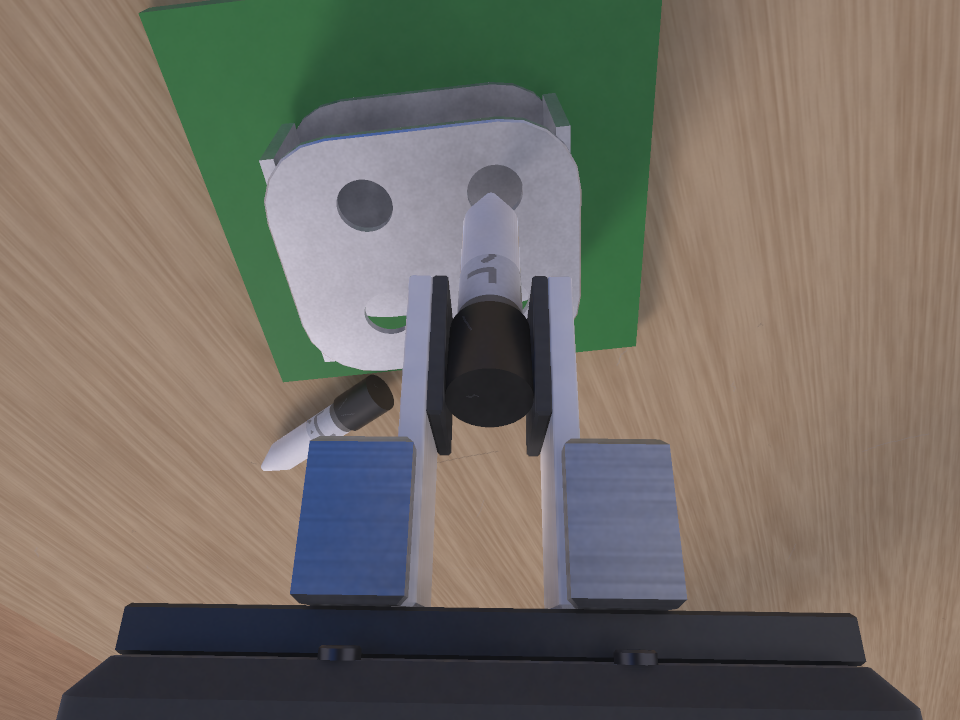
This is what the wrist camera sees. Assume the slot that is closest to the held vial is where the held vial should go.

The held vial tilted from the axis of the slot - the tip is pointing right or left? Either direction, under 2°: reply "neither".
Right
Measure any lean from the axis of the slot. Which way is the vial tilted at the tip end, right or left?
Right
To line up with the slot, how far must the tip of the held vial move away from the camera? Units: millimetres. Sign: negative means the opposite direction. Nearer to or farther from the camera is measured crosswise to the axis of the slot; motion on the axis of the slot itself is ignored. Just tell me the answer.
-0.3
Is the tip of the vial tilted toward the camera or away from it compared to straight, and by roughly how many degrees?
Toward the camera, 6°
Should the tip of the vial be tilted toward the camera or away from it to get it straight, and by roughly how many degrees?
Away from the camera, 6°
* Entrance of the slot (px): [495, 192]
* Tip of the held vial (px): [490, 198]
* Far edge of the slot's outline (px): [498, 217]
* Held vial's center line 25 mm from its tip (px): [490, 269]
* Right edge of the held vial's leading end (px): [497, 197]
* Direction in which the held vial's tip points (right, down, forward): [0.02, -0.71, 0.71]
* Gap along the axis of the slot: 2.1 mm
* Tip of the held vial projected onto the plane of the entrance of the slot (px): [490, 194]
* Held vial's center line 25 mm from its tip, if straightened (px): [498, 256]
